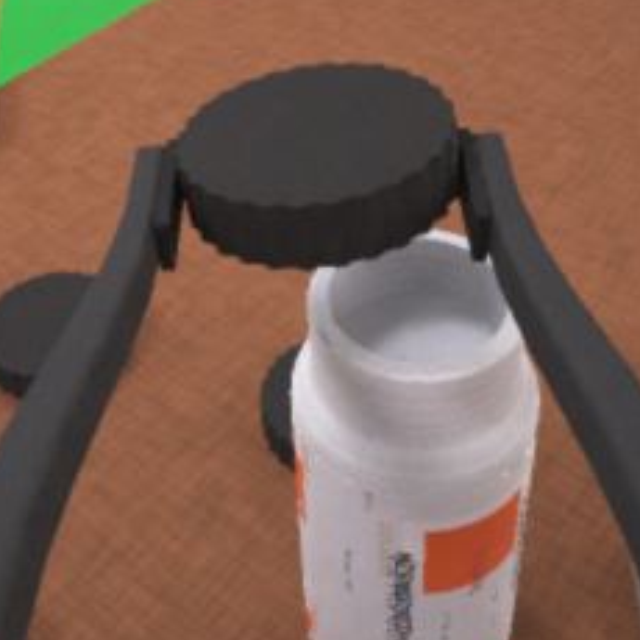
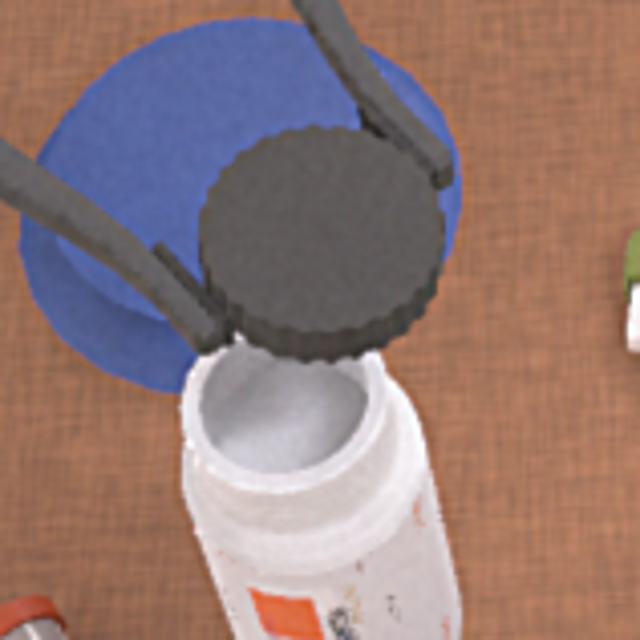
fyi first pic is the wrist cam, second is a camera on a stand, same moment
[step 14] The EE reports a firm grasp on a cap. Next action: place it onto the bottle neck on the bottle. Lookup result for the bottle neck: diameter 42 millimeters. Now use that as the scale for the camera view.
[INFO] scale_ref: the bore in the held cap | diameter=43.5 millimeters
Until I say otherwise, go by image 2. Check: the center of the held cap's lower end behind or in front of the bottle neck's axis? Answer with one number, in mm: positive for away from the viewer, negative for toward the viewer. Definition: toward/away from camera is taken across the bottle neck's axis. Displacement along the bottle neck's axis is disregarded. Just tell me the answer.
10
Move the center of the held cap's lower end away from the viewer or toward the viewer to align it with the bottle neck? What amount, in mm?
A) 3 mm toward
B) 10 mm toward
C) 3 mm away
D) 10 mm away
B
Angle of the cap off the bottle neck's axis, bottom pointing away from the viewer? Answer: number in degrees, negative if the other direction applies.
2
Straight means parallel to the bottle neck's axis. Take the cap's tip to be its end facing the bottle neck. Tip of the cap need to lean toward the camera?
Yes
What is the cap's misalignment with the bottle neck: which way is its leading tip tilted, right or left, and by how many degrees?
Left, 7 degrees
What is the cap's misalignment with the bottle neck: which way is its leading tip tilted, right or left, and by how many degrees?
Left, 7 degrees
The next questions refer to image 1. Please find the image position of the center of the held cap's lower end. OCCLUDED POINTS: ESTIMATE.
(322, 186)
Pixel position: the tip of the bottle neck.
(416, 295)
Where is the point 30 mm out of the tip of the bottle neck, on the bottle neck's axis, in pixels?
(420, 171)
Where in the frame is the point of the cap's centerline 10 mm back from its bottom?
(314, 137)
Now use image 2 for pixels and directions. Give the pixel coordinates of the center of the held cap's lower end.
(322, 258)
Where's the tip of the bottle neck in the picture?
(284, 398)
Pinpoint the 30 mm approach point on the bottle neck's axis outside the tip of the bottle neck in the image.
(261, 321)
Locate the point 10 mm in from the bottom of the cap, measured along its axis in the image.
(322, 231)
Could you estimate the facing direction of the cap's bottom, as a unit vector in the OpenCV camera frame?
[-0.10, 0.60, 0.79]
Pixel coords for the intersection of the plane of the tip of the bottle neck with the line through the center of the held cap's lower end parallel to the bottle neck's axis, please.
(342, 336)
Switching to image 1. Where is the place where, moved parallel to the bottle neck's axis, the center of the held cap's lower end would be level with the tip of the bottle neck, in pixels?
(326, 311)
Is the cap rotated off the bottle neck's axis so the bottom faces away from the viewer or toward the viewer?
Toward
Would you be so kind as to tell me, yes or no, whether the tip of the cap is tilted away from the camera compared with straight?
No
